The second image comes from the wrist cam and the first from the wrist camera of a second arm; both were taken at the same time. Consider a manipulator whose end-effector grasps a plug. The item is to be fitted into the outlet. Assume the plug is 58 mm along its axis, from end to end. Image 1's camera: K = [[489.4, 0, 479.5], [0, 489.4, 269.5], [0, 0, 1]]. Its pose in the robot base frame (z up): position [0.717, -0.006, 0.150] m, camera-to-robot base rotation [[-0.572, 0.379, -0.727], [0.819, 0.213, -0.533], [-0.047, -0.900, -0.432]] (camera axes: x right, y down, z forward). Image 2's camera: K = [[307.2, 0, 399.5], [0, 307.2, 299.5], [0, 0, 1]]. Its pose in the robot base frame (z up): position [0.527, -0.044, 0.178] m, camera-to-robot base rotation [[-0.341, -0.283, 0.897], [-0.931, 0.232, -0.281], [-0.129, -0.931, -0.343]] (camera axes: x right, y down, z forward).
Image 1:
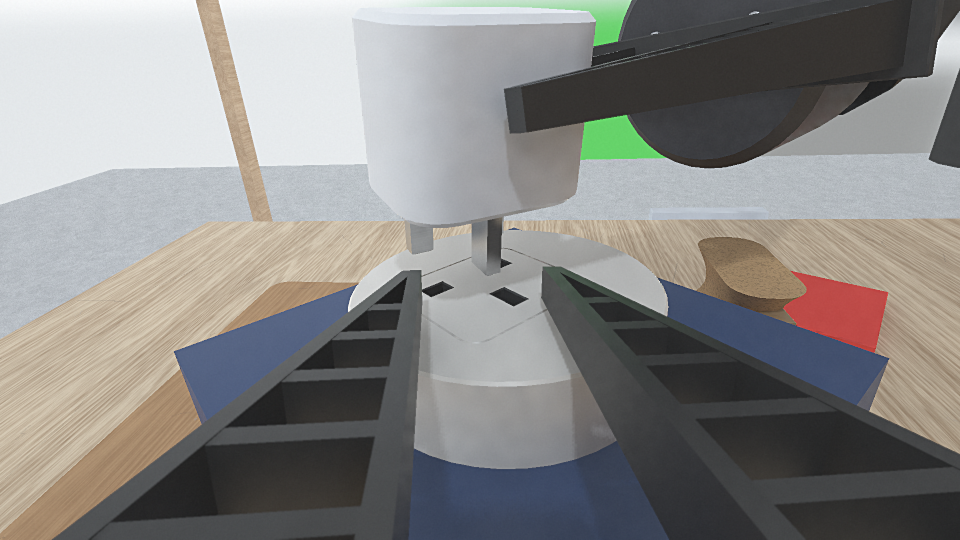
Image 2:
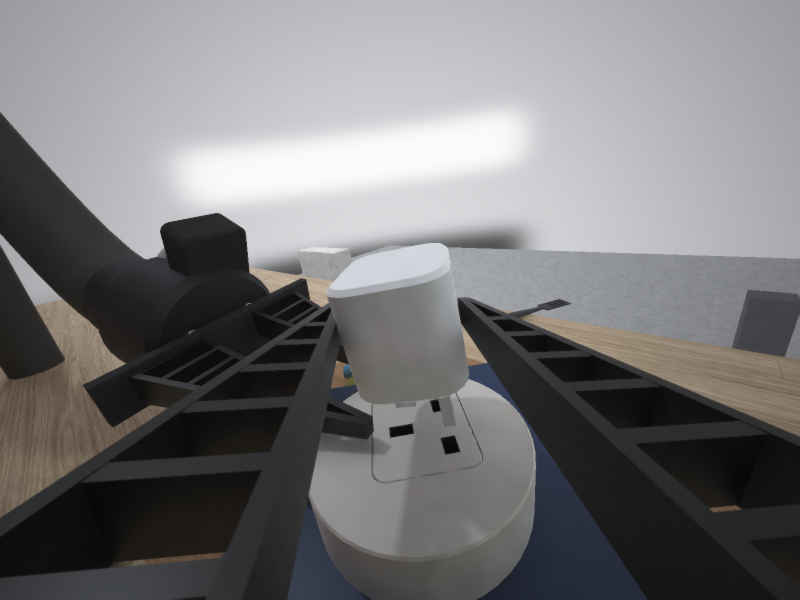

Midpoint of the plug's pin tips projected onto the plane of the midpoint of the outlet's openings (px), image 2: (427, 420)
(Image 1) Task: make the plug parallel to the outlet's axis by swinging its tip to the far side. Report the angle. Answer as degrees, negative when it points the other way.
-4
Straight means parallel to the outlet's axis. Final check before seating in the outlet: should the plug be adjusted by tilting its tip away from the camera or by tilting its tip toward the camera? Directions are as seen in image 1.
It should be adjusted by tilting its tip 4° toward the camera.
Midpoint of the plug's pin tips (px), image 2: (425, 402)
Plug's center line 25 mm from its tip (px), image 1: (472, 165)
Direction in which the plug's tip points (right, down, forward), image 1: [-0.01, 0.87, 0.50]
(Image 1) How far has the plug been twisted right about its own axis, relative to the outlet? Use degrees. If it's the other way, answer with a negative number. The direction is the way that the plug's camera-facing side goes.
-12
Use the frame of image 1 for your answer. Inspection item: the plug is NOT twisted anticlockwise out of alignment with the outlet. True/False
True
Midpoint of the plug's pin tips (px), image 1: (472, 256)
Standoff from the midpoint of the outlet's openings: 9.0 mm
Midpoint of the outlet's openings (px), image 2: (419, 427)
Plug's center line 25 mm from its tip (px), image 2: (412, 348)
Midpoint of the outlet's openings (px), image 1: (489, 287)
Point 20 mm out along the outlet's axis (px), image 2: (414, 385)
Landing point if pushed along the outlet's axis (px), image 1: (473, 286)
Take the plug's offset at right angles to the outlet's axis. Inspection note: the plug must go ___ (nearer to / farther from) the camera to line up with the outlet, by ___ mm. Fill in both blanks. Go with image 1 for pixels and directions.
Nearer to, 0.9 mm
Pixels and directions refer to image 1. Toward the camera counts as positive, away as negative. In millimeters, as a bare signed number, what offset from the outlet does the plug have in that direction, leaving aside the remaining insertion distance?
-0.9
